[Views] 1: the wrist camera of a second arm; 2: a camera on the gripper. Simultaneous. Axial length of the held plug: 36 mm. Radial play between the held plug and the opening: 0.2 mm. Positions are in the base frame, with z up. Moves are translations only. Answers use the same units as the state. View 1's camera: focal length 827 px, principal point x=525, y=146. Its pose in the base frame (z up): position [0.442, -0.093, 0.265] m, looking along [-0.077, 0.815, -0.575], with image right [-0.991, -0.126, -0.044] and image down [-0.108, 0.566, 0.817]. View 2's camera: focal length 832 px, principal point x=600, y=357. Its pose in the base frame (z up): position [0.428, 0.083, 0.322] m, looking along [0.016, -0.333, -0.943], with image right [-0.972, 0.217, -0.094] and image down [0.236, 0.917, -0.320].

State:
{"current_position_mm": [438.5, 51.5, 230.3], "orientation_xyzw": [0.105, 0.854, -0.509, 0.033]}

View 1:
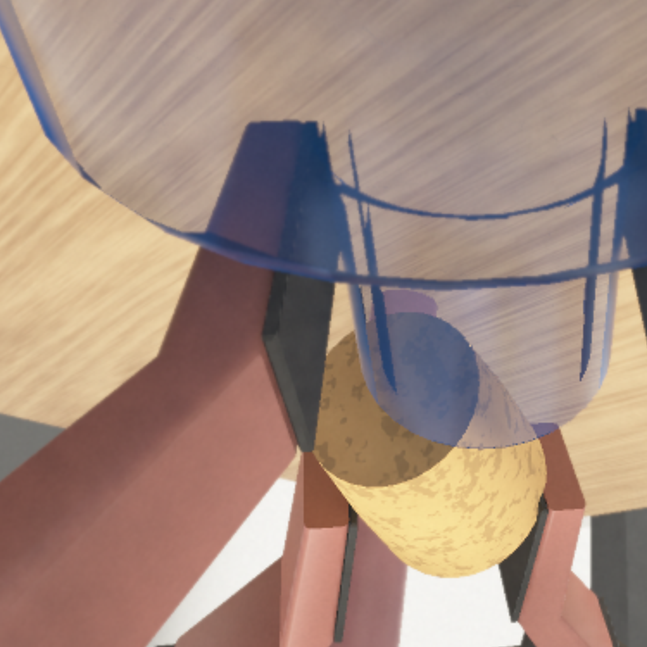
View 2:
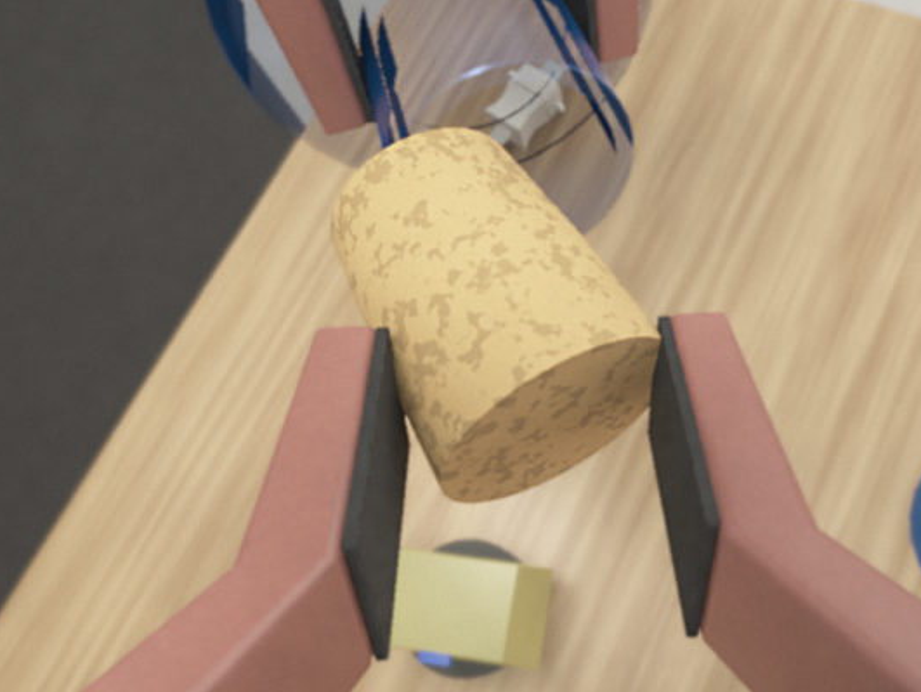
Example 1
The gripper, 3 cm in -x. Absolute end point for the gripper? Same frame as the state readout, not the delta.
[408.5, 51.5, 230.3]

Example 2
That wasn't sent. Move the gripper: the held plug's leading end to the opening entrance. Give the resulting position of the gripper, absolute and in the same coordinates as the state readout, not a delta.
[426.1, 45.8, 223.4]

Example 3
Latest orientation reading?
[0.105, 0.854, -0.509, 0.033]
